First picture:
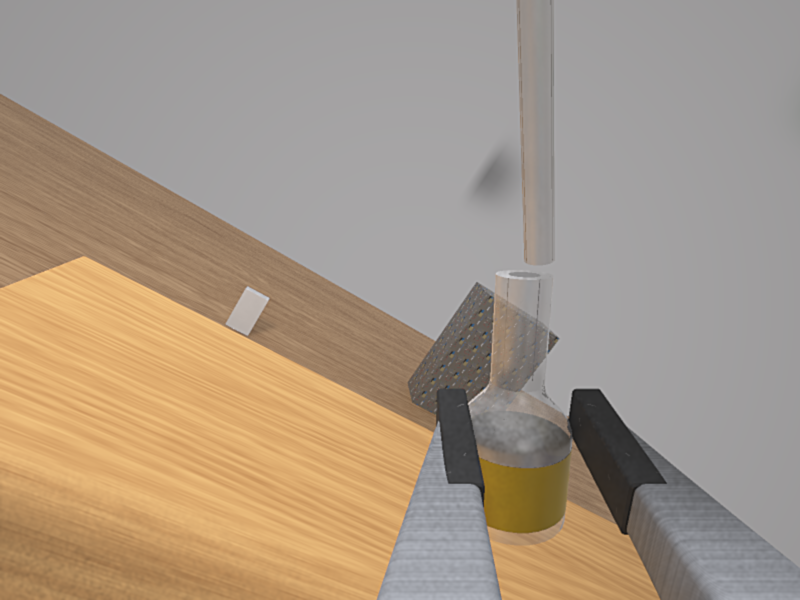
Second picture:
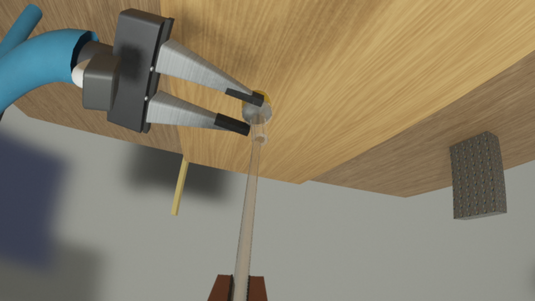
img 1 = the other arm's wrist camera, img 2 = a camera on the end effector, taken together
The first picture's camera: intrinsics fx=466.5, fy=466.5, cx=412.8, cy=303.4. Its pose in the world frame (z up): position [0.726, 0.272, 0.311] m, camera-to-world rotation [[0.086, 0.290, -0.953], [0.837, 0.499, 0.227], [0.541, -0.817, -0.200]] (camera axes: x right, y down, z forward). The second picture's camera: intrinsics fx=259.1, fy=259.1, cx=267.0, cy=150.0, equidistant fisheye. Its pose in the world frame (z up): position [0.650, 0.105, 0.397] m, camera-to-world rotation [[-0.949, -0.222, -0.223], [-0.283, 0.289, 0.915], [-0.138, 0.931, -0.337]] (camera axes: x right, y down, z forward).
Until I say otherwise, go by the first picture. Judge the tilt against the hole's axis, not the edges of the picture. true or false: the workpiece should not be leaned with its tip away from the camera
true

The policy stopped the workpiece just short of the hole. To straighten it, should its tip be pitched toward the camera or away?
Its tip should be pitched toward the camera.

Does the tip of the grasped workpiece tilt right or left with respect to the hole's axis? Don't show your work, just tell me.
right

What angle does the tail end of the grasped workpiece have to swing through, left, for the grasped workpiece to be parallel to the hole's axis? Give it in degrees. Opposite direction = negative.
-5
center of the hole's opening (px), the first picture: x=524, y=274
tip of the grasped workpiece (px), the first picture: x=539, y=260
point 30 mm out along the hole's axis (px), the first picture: x=531, y=159
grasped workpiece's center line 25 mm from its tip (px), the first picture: x=537, y=163
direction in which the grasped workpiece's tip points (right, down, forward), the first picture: [0.12, 0.91, 0.40]
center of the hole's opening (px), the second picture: x=259, y=139
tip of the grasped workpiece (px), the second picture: x=256, y=144
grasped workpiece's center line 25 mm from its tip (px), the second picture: x=254, y=159
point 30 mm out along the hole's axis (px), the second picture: x=262, y=162
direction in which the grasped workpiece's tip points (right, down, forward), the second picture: [0.02, -0.49, 0.87]
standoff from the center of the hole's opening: 4.2 mm
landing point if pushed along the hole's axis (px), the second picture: x=256, y=141
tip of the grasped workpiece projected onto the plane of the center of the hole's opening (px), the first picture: x=538, y=276

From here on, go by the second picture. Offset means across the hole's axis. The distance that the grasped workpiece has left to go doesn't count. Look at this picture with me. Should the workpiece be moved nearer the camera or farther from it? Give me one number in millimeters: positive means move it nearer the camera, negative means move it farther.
+1.8 mm
